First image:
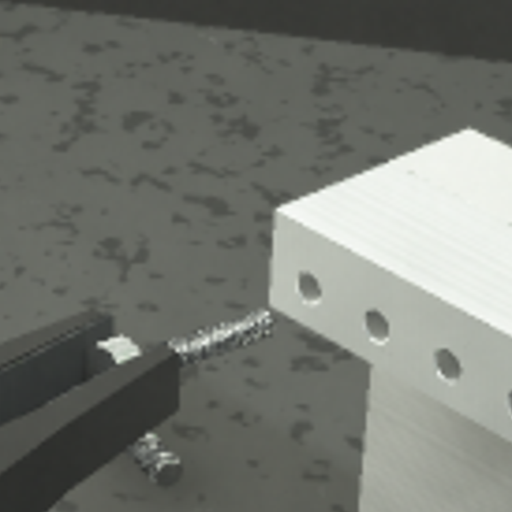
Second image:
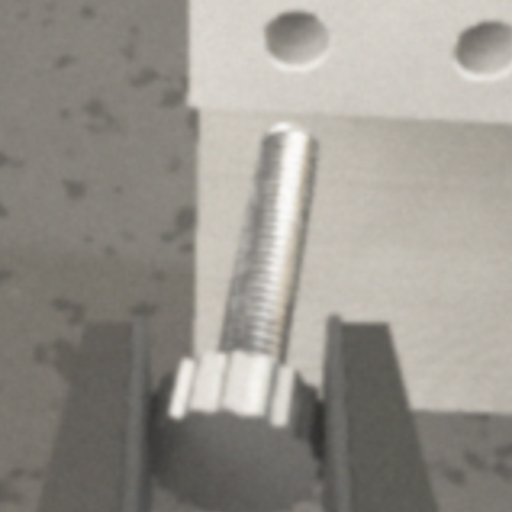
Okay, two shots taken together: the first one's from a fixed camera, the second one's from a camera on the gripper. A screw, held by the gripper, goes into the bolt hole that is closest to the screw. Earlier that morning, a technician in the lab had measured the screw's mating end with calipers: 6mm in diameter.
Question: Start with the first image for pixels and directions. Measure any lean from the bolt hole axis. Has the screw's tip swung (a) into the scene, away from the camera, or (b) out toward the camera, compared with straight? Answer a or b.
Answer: b
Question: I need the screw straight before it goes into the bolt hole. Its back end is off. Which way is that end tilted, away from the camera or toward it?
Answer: Away from the camera.
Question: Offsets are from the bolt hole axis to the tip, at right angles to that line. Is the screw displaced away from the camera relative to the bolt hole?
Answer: Yes
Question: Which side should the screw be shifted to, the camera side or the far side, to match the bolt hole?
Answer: The camera side, 2.9 mm.
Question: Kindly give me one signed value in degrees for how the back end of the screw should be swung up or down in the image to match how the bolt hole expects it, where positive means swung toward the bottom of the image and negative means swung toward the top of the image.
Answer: +4°
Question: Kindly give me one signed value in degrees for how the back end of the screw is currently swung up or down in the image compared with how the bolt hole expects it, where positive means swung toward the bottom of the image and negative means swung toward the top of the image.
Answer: -4°
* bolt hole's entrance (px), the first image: (308,288)
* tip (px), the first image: (265,323)
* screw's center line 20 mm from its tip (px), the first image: (185,351)
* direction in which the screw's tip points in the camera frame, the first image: [0.80, -0.28, 0.53]
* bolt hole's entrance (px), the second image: (296,41)
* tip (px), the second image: (290,146)
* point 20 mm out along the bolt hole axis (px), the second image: (296,173)
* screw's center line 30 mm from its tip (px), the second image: (247,378)
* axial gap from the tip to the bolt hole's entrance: 11.3 mm
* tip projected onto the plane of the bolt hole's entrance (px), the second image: (290,75)
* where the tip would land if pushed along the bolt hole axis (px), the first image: (305,305)
